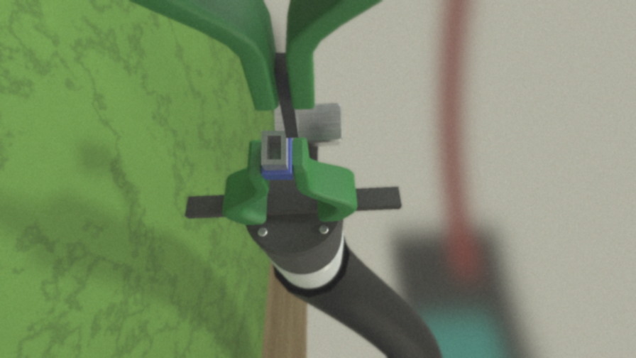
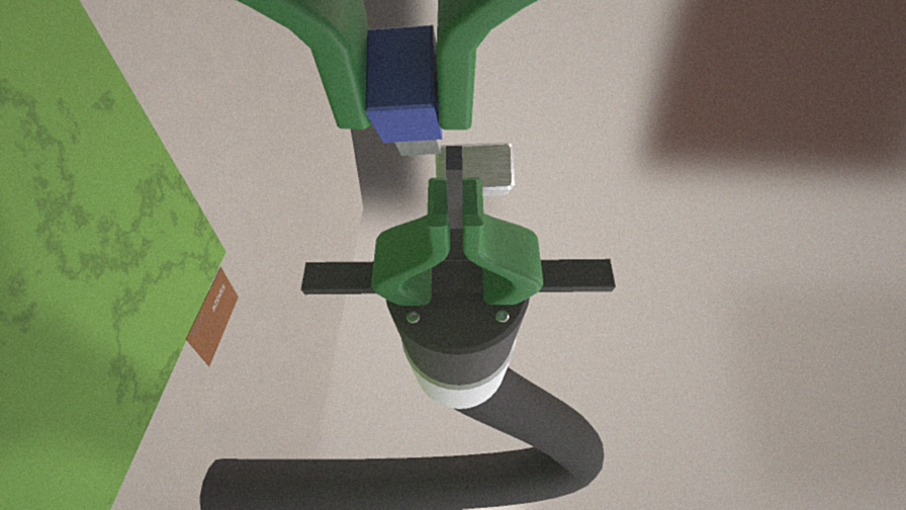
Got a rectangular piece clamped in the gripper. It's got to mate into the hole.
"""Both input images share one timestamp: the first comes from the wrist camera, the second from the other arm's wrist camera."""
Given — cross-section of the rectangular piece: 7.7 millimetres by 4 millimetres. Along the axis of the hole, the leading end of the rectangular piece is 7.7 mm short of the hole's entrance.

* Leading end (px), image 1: [292, 128]
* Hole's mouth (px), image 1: [273, 147]
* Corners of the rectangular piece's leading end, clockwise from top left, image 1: [286, 120], [298, 119], [298, 137], [286, 138]
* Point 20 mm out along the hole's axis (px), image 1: [267, 128]
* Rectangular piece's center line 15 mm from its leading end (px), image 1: [287, 96]
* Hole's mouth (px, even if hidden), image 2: [420, 128]
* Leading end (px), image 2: [454, 157]
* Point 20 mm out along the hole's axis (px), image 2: [432, 161]
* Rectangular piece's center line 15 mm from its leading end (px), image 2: [455, 194]
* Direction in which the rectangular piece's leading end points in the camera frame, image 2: [-0.02, -0.47, -0.88]
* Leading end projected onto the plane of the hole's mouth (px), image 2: [451, 144]
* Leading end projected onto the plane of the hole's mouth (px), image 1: [293, 135]
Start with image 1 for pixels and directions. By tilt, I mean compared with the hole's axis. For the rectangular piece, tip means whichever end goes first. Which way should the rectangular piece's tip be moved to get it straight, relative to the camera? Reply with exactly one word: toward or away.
away
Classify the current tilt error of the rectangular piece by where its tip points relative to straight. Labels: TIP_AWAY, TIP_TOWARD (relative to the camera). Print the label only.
TIP_TOWARD
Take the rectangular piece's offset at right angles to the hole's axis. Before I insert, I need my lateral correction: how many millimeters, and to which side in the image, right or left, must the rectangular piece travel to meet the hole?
8 mm, left
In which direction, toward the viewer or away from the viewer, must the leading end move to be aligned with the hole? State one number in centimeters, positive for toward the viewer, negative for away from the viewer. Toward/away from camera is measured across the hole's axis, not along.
0.3
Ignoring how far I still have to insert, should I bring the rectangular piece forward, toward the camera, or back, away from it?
I should bring it forward.
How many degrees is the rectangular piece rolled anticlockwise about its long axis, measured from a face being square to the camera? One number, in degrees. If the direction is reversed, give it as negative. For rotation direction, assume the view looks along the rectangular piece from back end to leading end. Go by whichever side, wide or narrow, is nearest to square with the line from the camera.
-8
